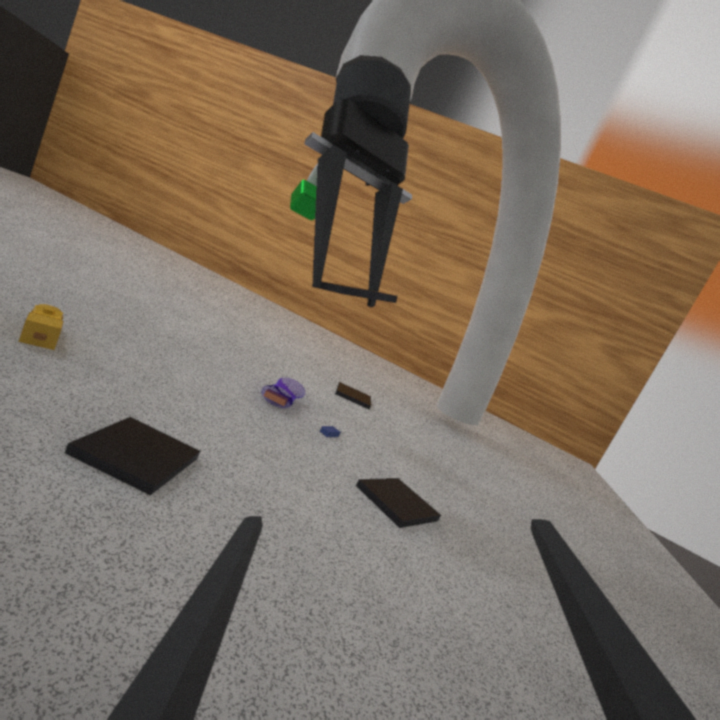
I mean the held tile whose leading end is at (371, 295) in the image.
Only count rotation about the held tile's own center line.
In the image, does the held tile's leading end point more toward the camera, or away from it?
Toward

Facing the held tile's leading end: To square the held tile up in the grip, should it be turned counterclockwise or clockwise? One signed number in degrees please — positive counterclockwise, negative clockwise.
-10

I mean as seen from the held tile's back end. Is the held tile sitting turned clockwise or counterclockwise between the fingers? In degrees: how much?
10° clockwise

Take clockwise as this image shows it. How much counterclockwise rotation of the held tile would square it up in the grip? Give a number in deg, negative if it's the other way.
-10
